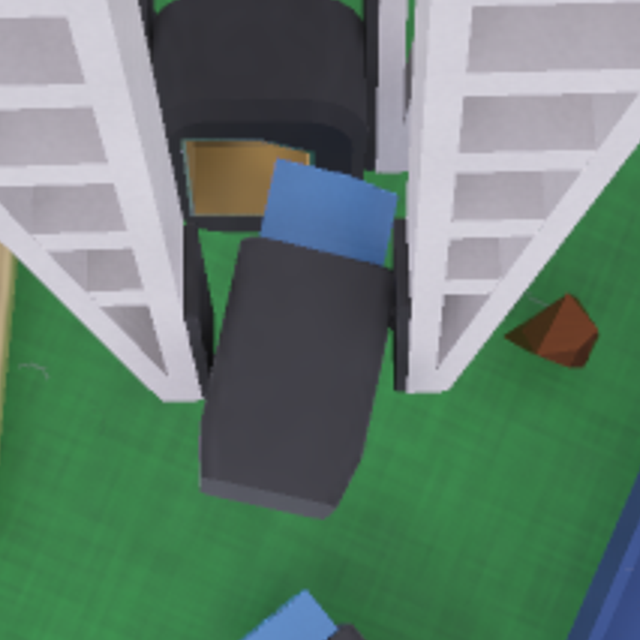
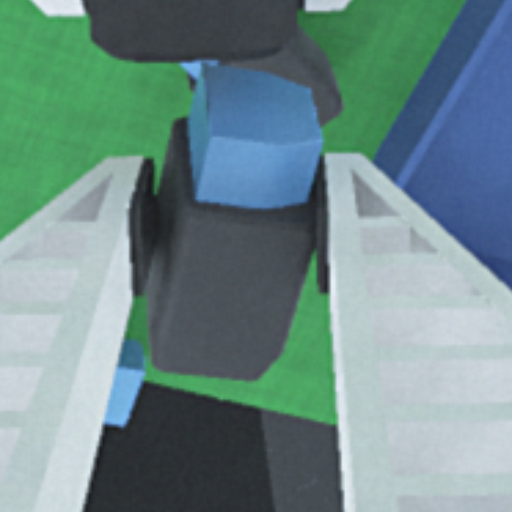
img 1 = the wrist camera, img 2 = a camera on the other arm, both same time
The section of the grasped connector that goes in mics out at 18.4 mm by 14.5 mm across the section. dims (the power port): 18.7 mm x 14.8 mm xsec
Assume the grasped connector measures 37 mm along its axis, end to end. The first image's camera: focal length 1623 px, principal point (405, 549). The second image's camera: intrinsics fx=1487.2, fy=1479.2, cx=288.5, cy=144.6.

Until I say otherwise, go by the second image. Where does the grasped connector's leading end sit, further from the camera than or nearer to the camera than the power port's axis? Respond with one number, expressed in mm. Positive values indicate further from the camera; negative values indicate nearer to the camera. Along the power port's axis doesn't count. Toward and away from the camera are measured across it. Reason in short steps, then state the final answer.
The second image: tip at (262, 105), power port at (183, 30)
The first image: tip at (332, 194), power port at (249, 179)
Let g be the gap along the axis, d the offset away from the second image's camera, and s the offset to the right in the second image
s ≈ 9.9 mm
In the second image it looks 9.8 mm out along the axis: 0.96 g - 0.28 d + 0.01 s = 9.8
In the first image it looks 1.7 mm out along the axis: 0.88 g + 0.47 d - 0.01 s = 1.7
Solving: g = 7.3 mm, d = -9.8 mm
Answer: -9.8
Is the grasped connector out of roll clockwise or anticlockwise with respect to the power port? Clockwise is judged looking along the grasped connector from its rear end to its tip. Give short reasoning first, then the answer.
Across its tip, its midline runs from (206, 97) to (317, 113)
Matched to the power port, that would run from (206, 95) to (317, 116)
So it's rolled about 5° clockwise
Answer: clockwise
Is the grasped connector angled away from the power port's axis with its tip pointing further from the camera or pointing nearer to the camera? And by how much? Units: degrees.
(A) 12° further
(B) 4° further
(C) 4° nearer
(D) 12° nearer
D
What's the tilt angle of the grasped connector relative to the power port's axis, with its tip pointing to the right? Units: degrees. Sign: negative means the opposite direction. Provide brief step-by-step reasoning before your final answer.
Tip at (262, 105)
30 mm back along its center line: (214, 289)
If it were straight, that would be at (264, 316)
The difference has a component of 49.4 px to the left
At about 7.39 px/mm, that's 49.4 / 7.39 = 6.7 mm
Its rear end leans asin(6.7 / 30) = 13° that way, so its tip points to the right
Answer: 13
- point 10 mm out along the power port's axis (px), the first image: (250, 252)
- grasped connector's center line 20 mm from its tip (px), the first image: (296, 357)
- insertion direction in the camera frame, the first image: [-0.03, -0.96, 0.27]
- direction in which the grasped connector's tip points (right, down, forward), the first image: [0.20, -0.98, 0.08]
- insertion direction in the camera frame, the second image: [0.00, -0.94, -0.35]
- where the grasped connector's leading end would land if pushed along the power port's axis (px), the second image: (261, 51)
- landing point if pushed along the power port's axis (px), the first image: (330, 140)
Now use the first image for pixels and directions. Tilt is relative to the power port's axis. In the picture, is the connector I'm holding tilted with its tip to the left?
No
